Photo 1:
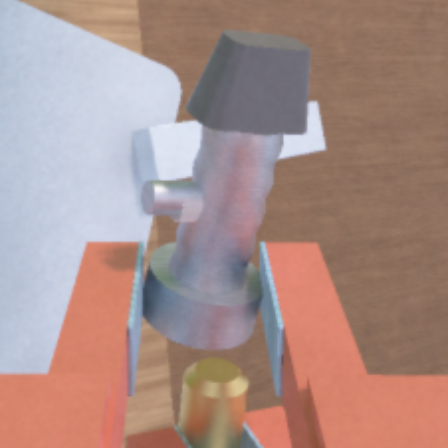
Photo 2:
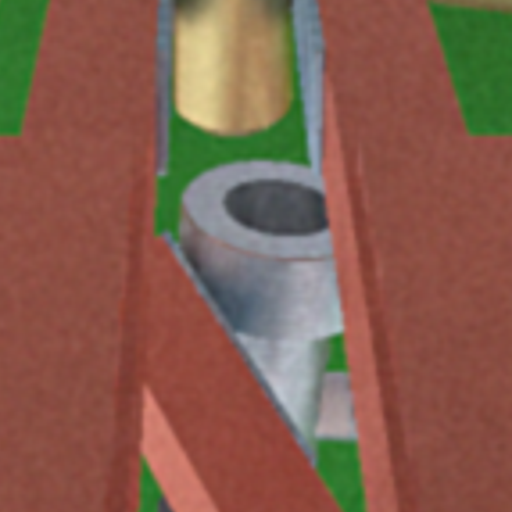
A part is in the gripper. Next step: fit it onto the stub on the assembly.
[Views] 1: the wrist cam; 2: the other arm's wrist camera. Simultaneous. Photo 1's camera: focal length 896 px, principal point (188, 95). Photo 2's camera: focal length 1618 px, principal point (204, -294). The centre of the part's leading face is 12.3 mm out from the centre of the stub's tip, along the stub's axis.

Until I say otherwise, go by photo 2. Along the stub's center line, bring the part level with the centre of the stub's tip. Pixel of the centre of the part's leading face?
(281, 110)

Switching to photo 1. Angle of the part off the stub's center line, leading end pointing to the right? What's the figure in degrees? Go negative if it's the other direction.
-7

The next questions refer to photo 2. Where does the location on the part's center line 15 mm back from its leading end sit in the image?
(267, 327)

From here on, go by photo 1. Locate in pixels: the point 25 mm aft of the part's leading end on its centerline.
(226, 198)

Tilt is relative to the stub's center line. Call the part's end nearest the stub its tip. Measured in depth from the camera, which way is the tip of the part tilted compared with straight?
Away from the camera

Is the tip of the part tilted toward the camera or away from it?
away

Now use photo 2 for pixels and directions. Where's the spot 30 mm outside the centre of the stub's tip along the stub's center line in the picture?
(231, 343)

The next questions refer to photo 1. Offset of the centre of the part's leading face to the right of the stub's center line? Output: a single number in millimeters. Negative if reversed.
-5

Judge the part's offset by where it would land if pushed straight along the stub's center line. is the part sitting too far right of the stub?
no

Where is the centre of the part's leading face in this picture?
(196, 315)

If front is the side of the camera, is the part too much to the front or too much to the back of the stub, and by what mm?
Too much to the front, 2 mm.

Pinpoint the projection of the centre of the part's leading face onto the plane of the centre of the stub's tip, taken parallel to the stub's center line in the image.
(190, 372)

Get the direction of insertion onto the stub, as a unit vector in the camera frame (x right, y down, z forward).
[-0.09, 0.96, 0.26]

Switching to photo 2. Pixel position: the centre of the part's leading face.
(280, 207)

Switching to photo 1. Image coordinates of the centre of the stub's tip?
(217, 370)

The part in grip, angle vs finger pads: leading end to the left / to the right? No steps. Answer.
left

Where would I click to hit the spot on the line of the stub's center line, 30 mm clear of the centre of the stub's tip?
(233, 228)

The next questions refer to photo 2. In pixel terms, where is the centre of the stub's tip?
(232, 114)

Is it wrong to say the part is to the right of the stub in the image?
No

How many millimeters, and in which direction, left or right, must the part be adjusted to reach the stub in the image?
5 mm, left
